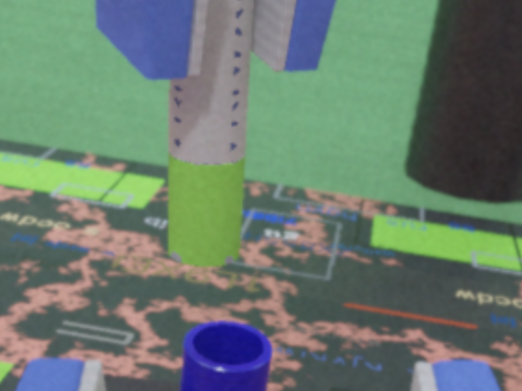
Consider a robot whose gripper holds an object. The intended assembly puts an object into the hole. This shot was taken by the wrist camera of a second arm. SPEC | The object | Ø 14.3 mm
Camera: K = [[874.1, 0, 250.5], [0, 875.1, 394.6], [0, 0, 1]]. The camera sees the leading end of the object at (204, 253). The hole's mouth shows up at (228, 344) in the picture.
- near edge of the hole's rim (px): (227, 364)
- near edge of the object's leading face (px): (201, 268)
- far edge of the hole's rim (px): (229, 324)
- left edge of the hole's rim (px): (192, 340)
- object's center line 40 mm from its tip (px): (210, 40)
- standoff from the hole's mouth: 20.0 mm
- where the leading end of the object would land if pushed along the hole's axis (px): (196, 337)
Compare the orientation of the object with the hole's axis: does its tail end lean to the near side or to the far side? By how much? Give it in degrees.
far side, 4°
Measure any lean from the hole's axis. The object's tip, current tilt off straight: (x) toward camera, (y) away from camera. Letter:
x
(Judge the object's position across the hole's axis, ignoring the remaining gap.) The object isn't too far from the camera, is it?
Yes, it is.
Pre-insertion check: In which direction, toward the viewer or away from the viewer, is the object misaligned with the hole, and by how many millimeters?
Away from the viewer, 1.4 mm
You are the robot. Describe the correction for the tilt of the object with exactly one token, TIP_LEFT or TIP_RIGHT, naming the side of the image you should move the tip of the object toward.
TIP_LEFT
